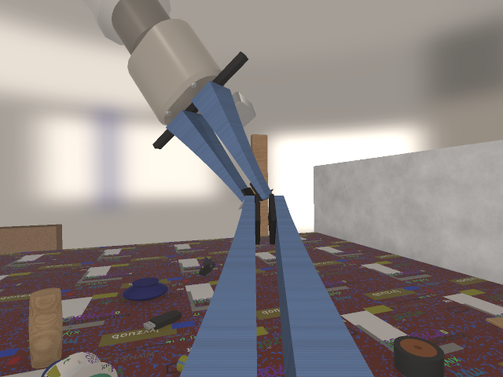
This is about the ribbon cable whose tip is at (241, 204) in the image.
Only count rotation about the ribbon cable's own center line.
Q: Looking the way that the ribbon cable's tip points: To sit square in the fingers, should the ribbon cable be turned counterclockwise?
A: Yes
